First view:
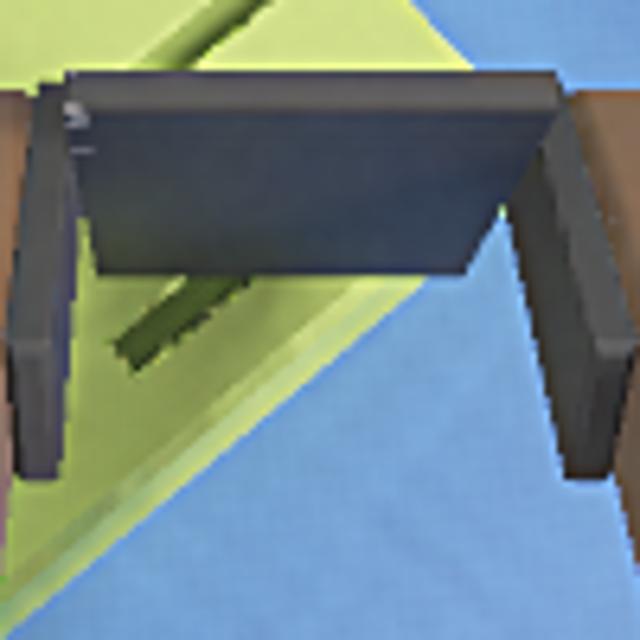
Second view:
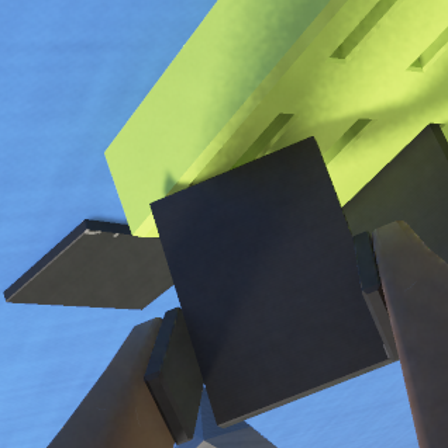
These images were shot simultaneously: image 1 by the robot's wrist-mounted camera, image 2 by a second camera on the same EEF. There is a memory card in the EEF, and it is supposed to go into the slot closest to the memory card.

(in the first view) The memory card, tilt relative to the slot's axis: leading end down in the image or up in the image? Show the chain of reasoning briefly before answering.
Leading end at (279,262)
30 mm back along its center line: (308,103)
If it were straight, that would be at (277,127)
The difference has a component of 23.7 px up in the image
At about 19.41 px/mm, that's 23.7 / 19.41 = 1.2 mm
Its back end leans asin(1.2 / 30) = 2° that way, so its leading end points down in the image
Answer: Down

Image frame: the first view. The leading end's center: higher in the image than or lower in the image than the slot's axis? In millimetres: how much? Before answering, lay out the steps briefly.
Leading end at (279,262), slot at (266,237)
Gap along the axis ≈ 0.8 mm
Pushed straight in, it lands at (279,265)
Its miss has a component of 27.7 px down in the image
Scale that way ≈ 14.72 px/mm
Offset = 27.7 / 14.72 = 1.9 mm
Answer: Lower, 1.9 mm

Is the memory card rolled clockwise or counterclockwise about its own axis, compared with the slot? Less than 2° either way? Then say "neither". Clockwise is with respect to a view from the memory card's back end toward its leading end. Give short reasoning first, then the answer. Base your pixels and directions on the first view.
Across its leading end, its midline runs from (96,262) to (462,262)
Matched to the slot, that would run from (138,377) to (416,151)
So it's rolled about 40° clockwise
Answer: Clockwise

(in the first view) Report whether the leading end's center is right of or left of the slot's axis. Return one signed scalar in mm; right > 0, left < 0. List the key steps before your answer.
Leading end at (279,262), slot at (266,237)
Gap along the axis ≈ 0.8 mm
Pushed straight in, it lands at (279,265)
Its miss has a component of 12.6 px right
Scale that way ≈ 15.14 px/mm
Offset = 12.6 / 15.14 = 0.8 mm
Answer: +0.8

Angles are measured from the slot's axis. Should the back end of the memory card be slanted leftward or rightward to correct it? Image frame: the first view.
It should be slanted leftward.

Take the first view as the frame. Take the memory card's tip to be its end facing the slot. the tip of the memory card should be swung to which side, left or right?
right

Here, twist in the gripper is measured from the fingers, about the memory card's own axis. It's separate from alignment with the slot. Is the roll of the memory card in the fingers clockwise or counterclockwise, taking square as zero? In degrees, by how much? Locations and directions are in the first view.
0°
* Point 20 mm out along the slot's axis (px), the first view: (263,152)
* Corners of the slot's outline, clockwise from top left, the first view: (111,341), (393,107), (420,136), (137,371)
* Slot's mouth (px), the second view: (240,169)
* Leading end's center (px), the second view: (232,171)
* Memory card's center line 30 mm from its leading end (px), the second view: (303,378)
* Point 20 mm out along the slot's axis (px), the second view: (291,297)
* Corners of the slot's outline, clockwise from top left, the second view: (280,115), (296,116), (204,217), (188,218)
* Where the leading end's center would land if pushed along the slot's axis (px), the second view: (230,166)
